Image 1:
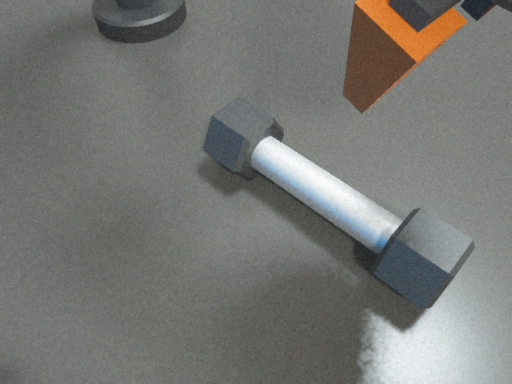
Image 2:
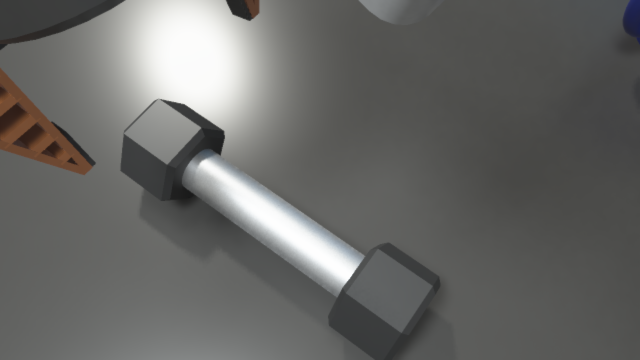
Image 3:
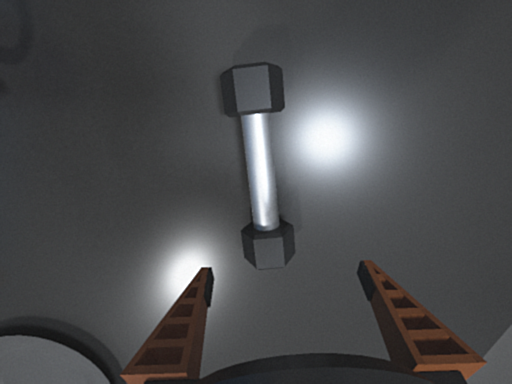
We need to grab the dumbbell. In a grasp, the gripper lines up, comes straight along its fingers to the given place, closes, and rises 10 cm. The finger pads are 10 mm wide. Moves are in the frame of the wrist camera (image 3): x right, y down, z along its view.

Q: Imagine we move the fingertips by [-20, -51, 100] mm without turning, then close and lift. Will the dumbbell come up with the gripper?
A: Yes.

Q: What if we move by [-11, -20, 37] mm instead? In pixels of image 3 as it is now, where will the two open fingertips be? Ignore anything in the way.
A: [206, 222] and [317, 217]

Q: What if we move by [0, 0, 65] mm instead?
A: [227, 245] and [323, 240]
